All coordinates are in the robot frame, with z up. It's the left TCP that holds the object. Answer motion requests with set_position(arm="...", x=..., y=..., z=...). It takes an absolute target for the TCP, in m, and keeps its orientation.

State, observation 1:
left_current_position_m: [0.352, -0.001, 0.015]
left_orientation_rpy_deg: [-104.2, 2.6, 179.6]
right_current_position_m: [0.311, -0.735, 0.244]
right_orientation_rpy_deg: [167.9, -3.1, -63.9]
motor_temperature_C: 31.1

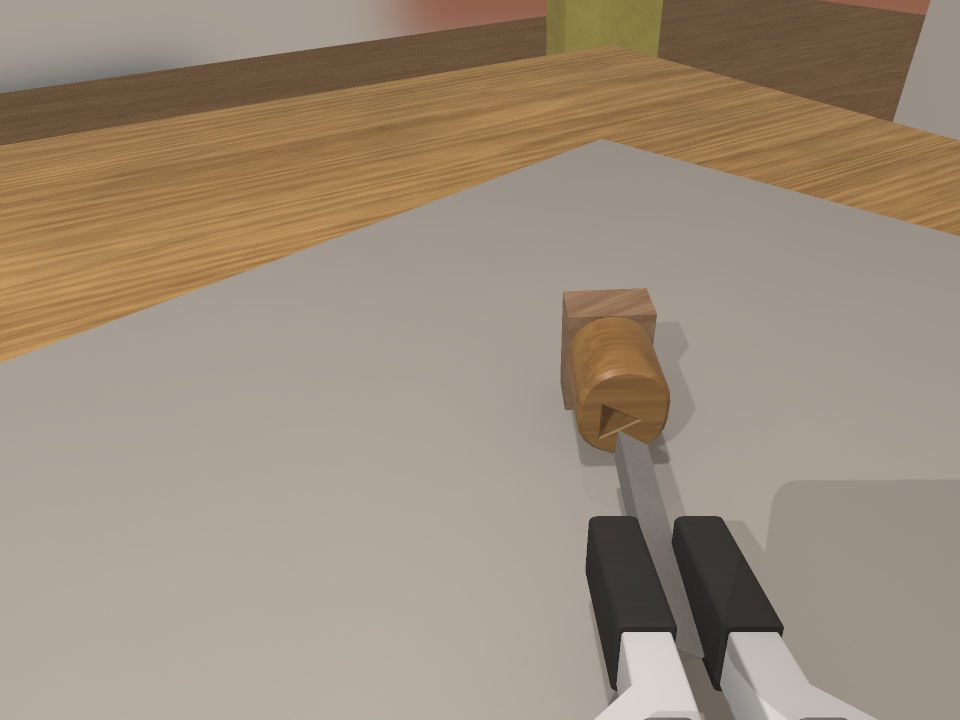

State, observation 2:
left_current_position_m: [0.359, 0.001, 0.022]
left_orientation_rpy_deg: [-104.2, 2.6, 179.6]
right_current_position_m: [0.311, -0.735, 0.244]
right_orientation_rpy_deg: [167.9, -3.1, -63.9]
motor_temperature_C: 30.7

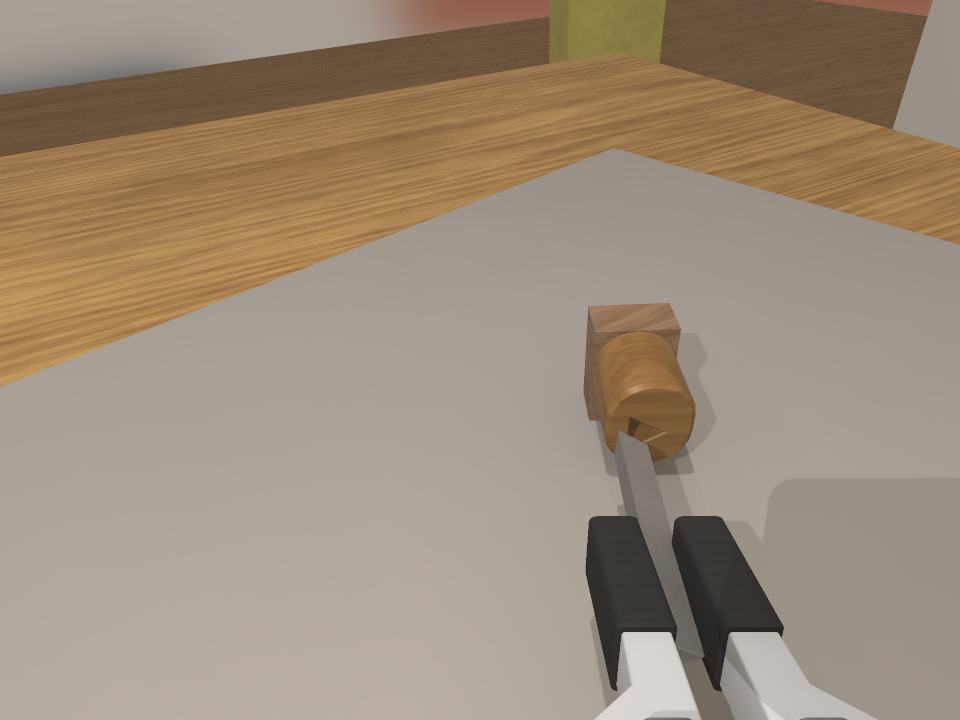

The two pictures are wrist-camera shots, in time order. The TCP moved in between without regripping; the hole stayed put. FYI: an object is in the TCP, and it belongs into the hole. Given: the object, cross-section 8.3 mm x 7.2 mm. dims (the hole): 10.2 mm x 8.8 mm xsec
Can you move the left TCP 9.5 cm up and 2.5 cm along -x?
set_position(arm="left", x=0.334, y=0.001, z=0.117)
